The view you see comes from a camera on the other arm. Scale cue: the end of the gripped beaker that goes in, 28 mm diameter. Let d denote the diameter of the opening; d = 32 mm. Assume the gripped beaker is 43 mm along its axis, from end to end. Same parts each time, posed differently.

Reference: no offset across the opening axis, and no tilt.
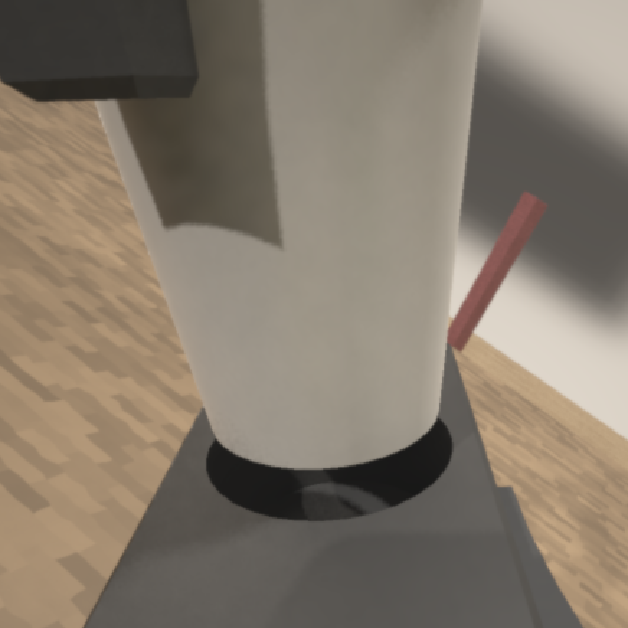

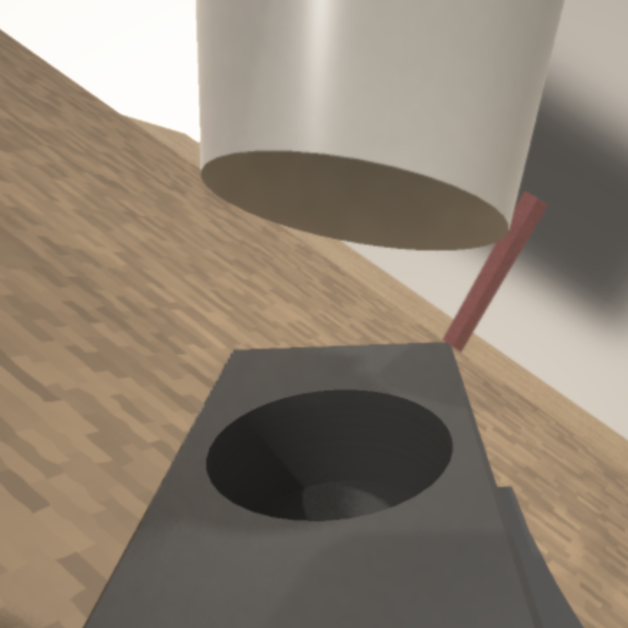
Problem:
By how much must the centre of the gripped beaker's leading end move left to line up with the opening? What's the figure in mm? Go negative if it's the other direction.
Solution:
5

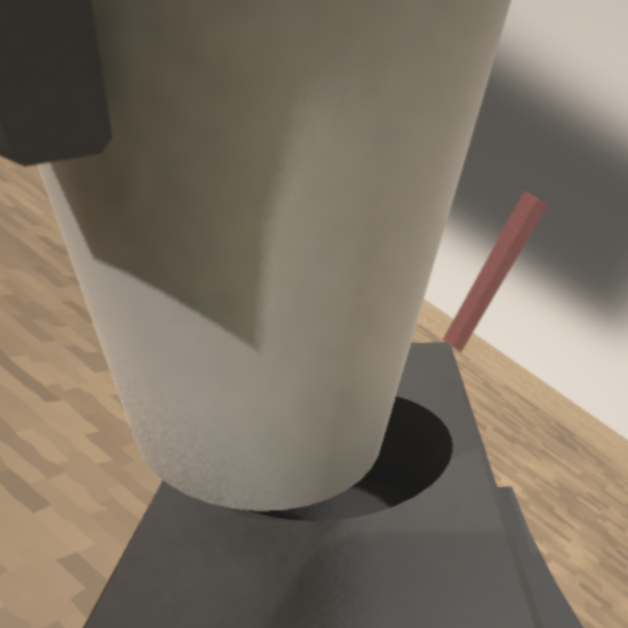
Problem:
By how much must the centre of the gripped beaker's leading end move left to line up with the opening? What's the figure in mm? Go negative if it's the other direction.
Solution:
-8

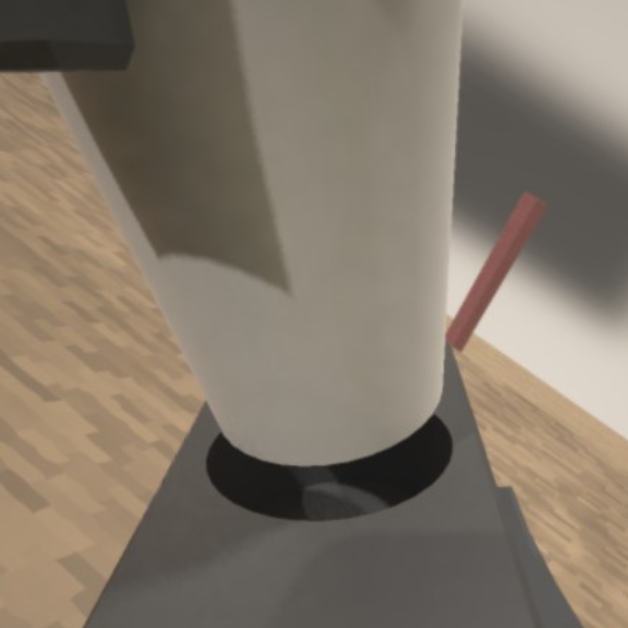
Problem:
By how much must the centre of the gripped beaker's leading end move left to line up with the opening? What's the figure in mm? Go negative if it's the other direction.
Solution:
1

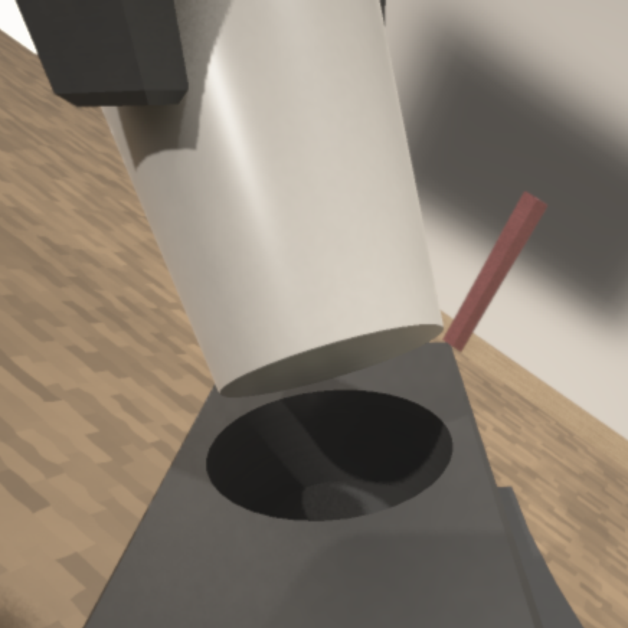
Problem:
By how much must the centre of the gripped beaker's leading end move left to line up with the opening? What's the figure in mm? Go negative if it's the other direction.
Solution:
1

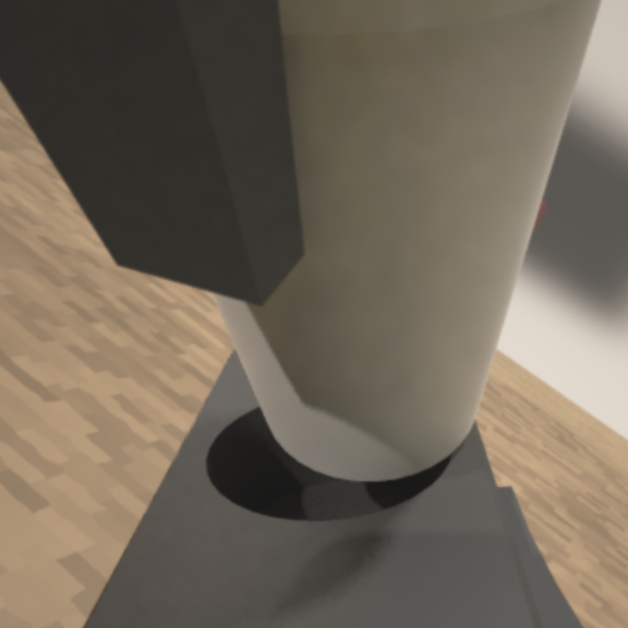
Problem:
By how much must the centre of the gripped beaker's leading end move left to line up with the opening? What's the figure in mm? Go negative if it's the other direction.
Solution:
6

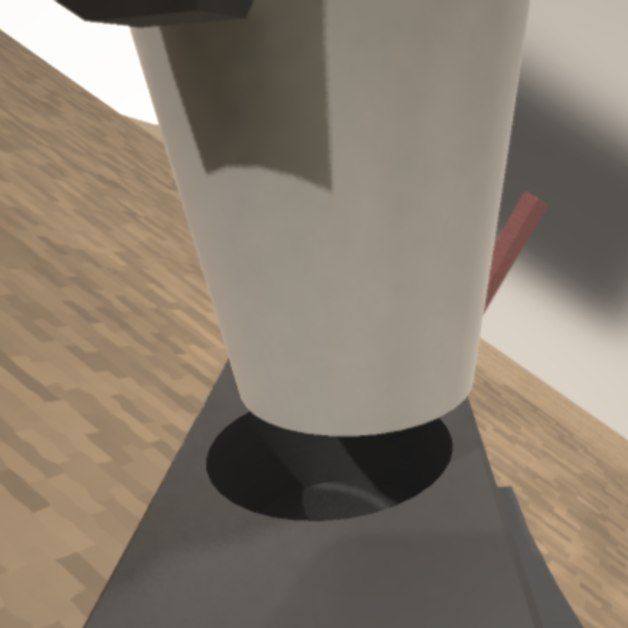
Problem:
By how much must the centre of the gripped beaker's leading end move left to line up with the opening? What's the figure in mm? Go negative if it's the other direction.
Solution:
4

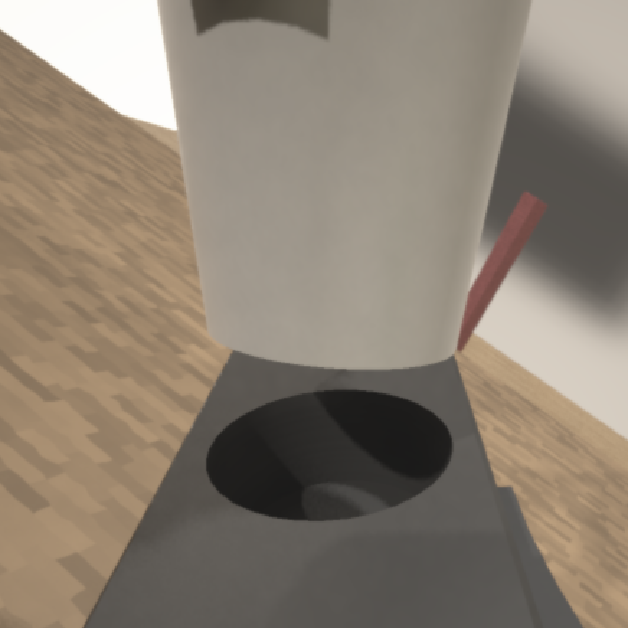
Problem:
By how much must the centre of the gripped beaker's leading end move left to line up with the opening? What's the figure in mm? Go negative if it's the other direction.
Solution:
2
